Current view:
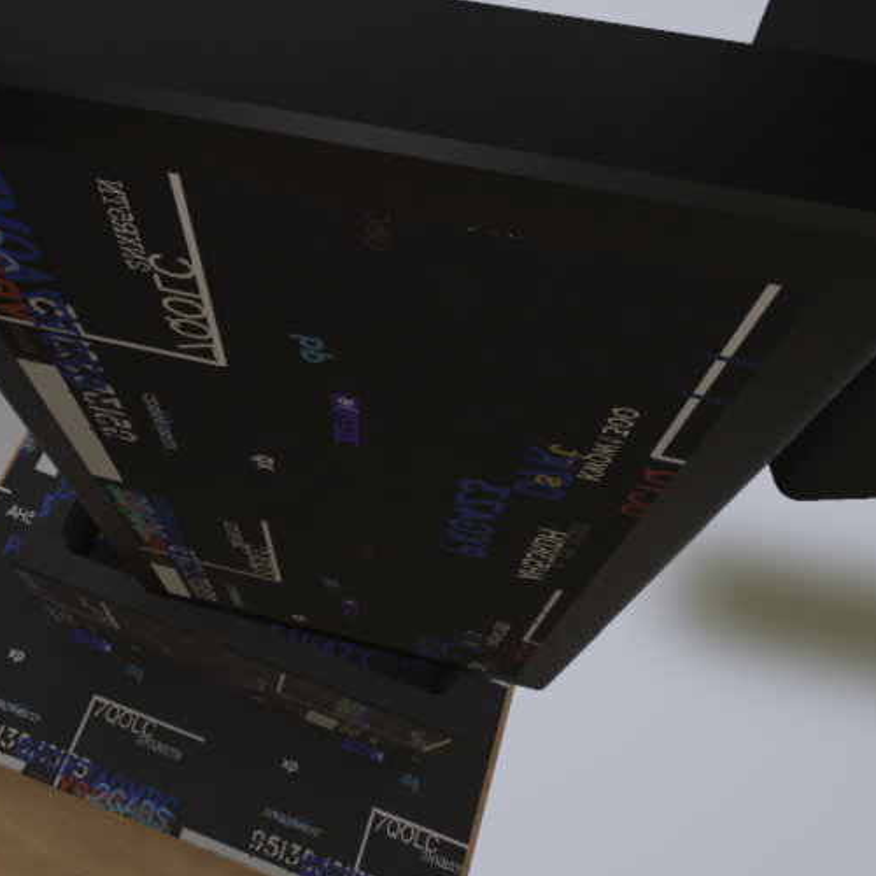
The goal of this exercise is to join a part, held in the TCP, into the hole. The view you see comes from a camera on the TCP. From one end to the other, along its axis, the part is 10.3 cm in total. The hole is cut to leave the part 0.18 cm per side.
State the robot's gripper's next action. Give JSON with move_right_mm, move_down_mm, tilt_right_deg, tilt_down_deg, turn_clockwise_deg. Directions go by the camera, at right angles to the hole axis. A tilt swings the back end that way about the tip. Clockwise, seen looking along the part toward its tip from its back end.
{"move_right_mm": -11.2, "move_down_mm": -4.7, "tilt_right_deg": 6, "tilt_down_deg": 3, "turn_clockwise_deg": 6}
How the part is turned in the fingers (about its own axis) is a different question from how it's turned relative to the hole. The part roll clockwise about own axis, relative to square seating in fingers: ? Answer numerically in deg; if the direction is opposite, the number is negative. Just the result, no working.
15.6
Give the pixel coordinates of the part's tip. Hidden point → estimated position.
[346, 606]
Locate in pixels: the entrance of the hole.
[266, 576]
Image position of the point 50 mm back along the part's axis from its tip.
[341, 474]
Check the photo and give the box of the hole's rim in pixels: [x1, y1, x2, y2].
[52, 461, 477, 701]
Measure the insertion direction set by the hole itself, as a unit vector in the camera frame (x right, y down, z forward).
[-0.09, 0.46, 0.88]
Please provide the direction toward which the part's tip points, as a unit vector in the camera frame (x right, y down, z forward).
[0.02, 0.50, 0.86]
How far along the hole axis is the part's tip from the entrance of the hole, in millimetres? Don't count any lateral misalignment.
Unclear from nearly end-on: probably 0 to 13 mm. A side view would settle it.
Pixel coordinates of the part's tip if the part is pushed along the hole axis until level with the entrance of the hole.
[343, 611]
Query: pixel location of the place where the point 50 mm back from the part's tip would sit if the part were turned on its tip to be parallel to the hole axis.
[401, 497]
